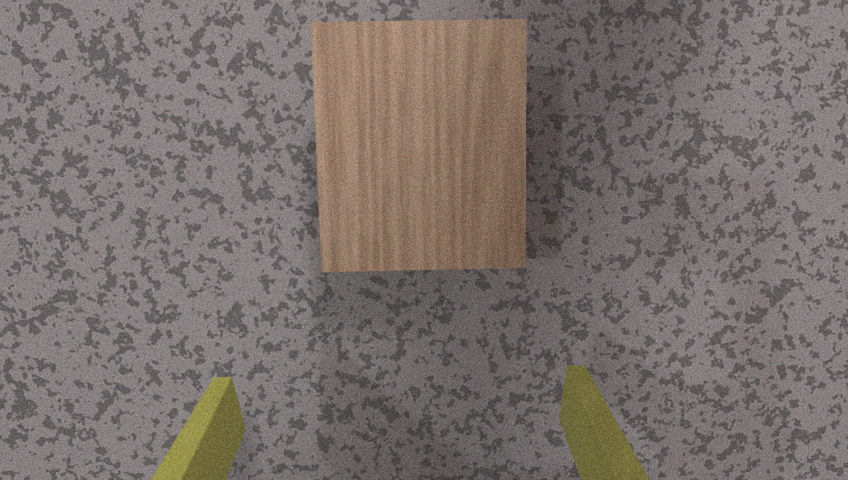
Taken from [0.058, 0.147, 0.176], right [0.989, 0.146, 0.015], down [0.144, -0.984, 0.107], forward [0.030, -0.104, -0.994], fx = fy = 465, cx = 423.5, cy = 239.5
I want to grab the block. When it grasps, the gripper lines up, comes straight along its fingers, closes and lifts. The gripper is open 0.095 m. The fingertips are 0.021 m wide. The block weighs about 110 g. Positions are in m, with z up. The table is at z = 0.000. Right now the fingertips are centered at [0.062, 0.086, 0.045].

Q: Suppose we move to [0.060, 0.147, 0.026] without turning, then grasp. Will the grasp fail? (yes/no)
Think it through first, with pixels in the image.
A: Open fingertips: [277, 195] and [572, 186]
Their height above the table: 0.026 m
Way in: clear.
The fingers overlap it by 0.026 m from their tips.
Width at the pads: 0.057 m
Once gripped, the pads press on it head-on.
Weight: about 110 g
Center of mass: [420, 155]
The pads can hold that.
Answer: no

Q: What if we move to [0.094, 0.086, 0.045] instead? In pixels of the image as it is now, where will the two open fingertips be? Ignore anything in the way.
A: [347, 418] and [667, 407]

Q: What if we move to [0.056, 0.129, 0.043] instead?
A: [236, 257] and [566, 247]

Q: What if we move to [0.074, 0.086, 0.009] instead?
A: [307, 364] and [563, 355]

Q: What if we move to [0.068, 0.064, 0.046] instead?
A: [250, 478] and [569, 467]

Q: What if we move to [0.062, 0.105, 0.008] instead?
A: [282, 310] and [540, 302]

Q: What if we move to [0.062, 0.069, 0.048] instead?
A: [228, 464] and [555, 453]

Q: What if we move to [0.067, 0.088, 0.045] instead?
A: [258, 400] and [581, 389]
